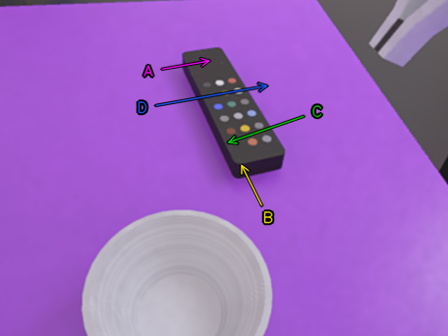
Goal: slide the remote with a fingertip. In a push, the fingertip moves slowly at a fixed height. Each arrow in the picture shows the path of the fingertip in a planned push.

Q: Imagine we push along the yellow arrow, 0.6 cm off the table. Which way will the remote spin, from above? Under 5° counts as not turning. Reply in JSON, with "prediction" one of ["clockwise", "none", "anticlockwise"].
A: {"prediction": "none"}
